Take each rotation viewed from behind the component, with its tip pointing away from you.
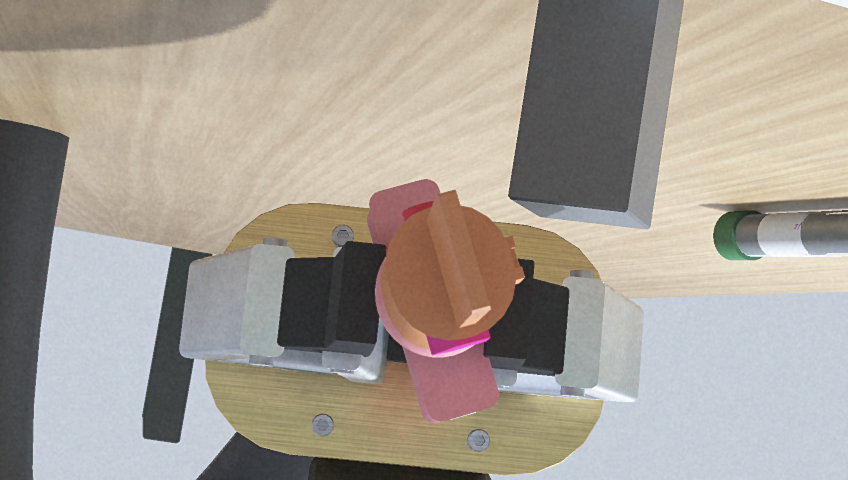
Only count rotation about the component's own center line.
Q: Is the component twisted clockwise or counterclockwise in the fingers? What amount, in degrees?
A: clockwise, 22°
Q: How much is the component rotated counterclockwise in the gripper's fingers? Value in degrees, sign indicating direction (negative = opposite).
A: -22
